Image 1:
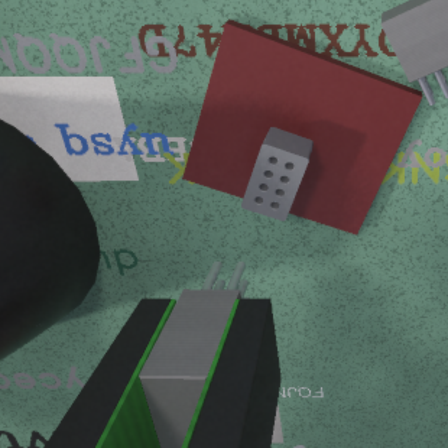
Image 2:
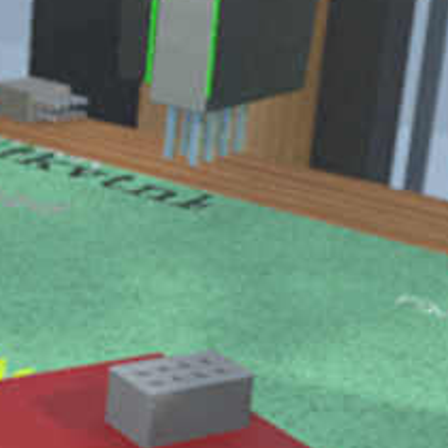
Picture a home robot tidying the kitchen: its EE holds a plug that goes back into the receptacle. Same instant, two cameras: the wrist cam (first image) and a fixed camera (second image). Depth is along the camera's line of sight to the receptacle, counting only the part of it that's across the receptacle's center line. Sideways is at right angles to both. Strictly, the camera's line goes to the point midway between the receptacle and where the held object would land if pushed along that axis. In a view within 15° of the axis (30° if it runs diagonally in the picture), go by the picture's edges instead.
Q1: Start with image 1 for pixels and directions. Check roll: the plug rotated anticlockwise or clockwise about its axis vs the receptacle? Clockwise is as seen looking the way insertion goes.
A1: anticlockwise
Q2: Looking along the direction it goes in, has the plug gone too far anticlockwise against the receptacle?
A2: Yes
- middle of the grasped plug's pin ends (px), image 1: (234, 291)
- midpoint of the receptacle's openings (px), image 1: (274, 184)
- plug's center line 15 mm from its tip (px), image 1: (211, 349)
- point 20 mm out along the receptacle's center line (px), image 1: (258, 226)
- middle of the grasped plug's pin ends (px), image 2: (204, 154)
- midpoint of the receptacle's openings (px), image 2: (183, 371)
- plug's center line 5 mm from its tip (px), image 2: (207, 127)
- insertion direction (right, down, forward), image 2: [-0.12, 0.94, 0.33]
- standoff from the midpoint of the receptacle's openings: 4.24 cm
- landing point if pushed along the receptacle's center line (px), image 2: (182, 371)
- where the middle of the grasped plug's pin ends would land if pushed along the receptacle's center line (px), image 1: (274, 184)
